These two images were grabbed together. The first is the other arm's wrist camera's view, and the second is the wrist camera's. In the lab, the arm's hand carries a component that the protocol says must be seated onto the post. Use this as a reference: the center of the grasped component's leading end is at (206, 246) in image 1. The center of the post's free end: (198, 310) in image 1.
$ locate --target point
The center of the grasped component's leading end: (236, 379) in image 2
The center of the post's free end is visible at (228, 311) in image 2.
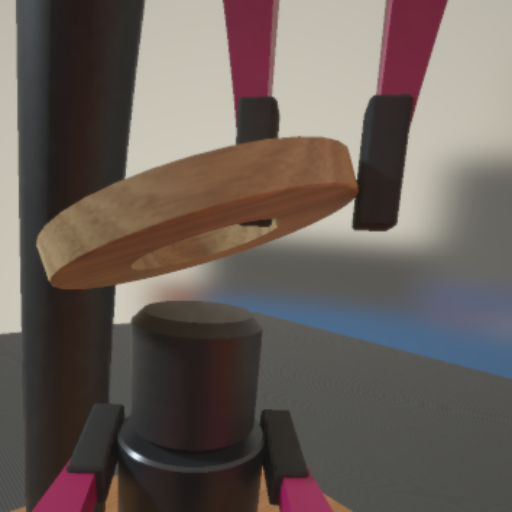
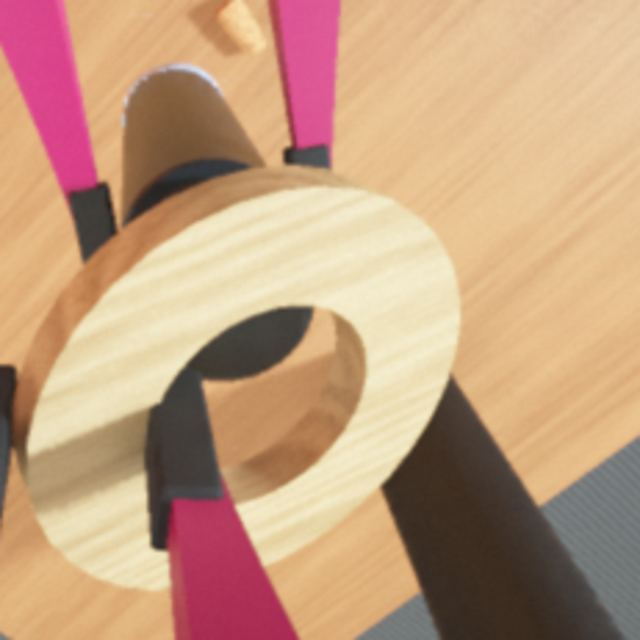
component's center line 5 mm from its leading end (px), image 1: (198, 219)
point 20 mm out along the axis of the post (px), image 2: (250, 394)
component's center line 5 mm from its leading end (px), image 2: (257, 405)
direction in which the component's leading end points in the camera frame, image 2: [-0.38, -0.45, 0.81]
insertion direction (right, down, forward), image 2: [-0.01, -0.38, 0.93]
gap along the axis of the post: 11.2 mm
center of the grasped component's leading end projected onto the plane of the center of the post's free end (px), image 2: (225, 335)
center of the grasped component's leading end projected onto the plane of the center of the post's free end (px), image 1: (203, 307)

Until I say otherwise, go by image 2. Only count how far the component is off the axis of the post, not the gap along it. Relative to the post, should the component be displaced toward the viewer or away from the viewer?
Toward the viewer

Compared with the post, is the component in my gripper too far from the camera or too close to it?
It's too far from the camera.

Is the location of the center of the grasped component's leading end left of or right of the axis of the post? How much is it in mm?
left, 1.1 mm

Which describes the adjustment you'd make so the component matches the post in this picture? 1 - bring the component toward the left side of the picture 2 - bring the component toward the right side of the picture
2

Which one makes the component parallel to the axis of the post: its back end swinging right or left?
left

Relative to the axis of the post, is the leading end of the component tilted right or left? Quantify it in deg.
left, 19°

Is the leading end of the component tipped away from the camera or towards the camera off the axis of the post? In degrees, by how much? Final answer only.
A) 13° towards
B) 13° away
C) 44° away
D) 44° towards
A

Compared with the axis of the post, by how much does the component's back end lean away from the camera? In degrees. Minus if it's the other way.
13

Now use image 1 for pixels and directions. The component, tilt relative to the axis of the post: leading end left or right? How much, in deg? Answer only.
right, 20°

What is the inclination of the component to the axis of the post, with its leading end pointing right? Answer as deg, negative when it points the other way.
20
